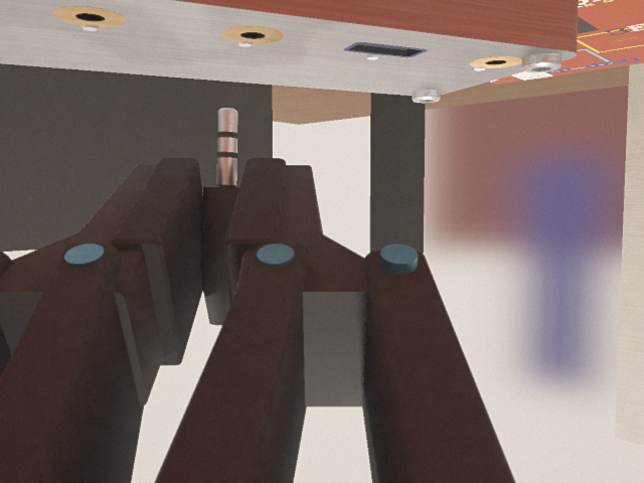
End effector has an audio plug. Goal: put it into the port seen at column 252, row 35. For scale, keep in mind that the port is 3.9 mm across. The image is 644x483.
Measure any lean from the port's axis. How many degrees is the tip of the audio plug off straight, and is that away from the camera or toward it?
2°, away from the camera
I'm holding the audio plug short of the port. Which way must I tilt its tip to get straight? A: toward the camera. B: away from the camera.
A
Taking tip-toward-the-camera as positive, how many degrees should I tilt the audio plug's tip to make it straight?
2 degrees
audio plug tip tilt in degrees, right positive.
2
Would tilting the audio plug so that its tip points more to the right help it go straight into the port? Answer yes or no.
no
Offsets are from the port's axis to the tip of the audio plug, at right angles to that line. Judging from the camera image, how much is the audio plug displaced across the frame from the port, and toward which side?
4 mm toward the left
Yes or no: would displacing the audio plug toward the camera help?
Yes
